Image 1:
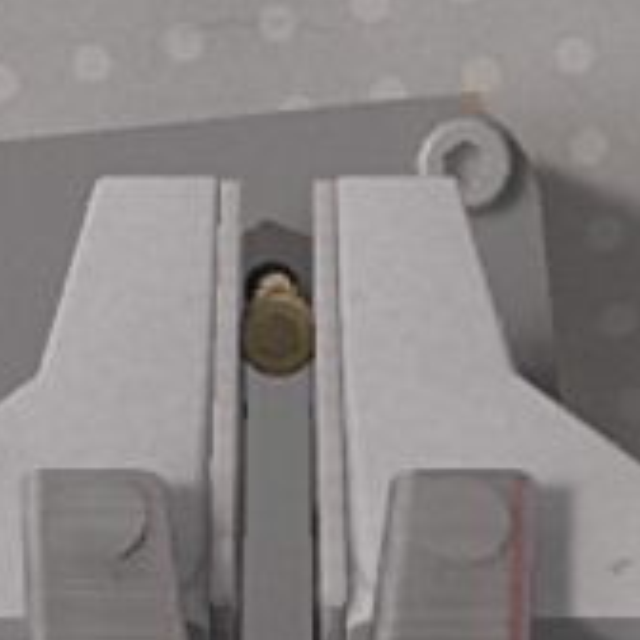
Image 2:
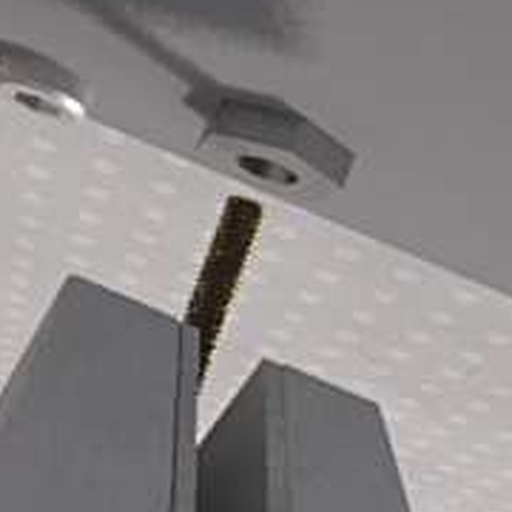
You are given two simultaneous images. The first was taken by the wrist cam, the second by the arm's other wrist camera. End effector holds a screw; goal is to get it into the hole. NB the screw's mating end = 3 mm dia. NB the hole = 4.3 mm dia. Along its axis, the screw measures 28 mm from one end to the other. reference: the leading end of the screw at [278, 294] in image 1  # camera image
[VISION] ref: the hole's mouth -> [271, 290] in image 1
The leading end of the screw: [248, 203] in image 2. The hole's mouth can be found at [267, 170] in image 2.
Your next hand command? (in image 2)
It's lined up and straight, so guide it straight in.
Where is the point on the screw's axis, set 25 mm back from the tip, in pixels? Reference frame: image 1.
[278, 331]
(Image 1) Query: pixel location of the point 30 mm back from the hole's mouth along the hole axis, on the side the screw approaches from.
[269, 334]
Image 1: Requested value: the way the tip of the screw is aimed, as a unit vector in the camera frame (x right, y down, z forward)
[0.00, -0.01, 1.00]
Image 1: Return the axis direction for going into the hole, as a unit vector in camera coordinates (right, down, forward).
[0.00, -0.01, 1.00]
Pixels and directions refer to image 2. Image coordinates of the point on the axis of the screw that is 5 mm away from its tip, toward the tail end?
[221, 275]
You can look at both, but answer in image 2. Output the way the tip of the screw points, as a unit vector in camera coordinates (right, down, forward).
[0.35, -0.93, 0.10]
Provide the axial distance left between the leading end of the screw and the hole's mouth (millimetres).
2.6 mm
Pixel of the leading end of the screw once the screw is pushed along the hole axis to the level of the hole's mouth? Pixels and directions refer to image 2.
[261, 167]
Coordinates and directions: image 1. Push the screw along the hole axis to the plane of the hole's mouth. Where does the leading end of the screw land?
[278, 291]
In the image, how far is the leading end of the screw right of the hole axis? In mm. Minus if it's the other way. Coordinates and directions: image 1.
0.5
